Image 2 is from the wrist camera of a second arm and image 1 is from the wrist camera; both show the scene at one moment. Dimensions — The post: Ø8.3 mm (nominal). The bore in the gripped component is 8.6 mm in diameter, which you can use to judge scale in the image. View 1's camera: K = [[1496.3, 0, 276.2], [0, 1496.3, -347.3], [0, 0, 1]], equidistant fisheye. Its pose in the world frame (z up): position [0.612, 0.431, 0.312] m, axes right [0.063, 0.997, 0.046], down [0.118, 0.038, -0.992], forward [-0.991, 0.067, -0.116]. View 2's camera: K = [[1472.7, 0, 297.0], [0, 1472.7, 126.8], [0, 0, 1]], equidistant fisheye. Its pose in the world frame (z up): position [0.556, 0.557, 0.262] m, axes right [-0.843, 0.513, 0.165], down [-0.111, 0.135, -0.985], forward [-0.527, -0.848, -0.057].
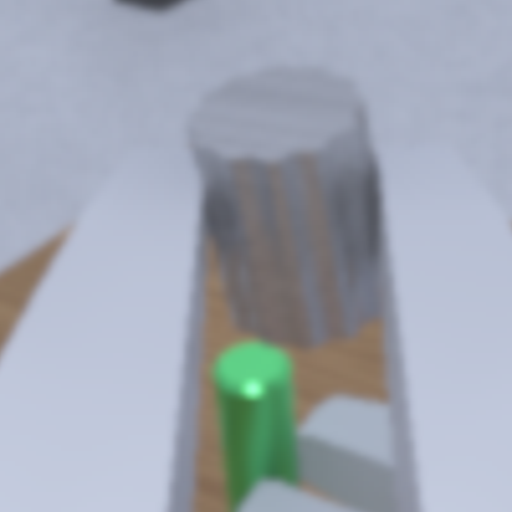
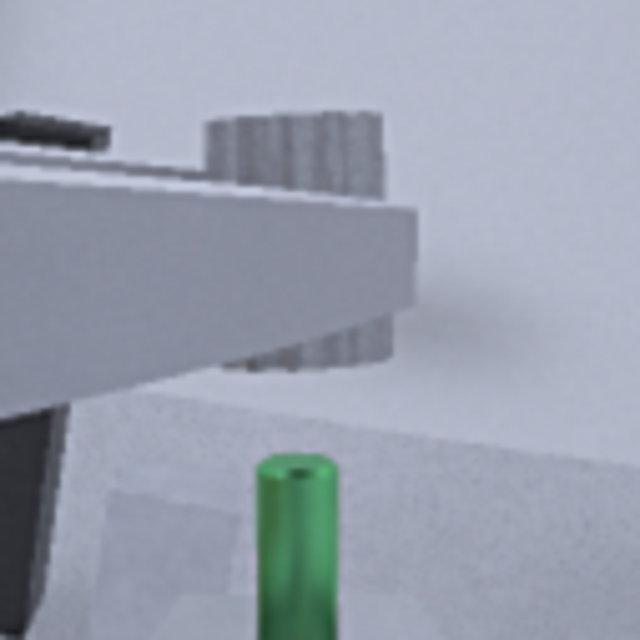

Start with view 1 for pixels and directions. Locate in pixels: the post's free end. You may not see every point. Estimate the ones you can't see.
(251, 363)
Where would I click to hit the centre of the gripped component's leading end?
(310, 295)
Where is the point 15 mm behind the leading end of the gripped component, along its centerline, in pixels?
(287, 175)
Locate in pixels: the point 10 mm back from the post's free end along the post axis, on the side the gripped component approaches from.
(245, 291)
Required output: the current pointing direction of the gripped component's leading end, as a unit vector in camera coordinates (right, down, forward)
[0.15, 0.96, 0.25]
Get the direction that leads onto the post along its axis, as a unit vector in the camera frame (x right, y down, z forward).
[0.06, 0.97, 0.25]
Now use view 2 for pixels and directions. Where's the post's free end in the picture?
(297, 460)
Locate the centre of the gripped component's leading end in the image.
(304, 361)
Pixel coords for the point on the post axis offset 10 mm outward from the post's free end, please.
(297, 361)
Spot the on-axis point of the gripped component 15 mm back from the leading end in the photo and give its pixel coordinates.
(296, 198)
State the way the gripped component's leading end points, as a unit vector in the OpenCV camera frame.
[0.05, 1.00, -0.05]
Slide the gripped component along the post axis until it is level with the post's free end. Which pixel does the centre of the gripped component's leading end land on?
(303, 479)
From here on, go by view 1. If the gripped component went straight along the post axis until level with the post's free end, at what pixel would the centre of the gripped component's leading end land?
(315, 378)
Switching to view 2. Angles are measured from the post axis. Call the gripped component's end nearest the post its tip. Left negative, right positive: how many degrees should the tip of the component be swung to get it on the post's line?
-3°
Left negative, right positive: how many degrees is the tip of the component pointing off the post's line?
3°
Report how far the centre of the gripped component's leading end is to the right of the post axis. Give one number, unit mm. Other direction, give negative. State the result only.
0.6
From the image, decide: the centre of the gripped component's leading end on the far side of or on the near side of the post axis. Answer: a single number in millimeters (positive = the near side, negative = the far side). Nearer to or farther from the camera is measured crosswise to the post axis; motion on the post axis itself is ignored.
7.1
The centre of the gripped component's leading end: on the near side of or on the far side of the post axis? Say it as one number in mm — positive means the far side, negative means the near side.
-7.1
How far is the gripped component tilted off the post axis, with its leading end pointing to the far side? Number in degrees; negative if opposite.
-5
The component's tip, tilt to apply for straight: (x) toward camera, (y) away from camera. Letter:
y
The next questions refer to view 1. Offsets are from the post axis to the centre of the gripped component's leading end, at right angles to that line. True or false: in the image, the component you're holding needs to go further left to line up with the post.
True
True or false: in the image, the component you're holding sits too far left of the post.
False
